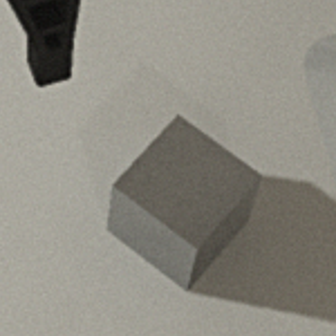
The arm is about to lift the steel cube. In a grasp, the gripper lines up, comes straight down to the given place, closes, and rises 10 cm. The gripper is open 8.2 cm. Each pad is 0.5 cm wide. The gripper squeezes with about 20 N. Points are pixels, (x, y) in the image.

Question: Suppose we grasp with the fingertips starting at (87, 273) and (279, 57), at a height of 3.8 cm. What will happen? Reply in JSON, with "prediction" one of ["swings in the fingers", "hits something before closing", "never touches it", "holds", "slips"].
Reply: {"prediction": "never touches it"}
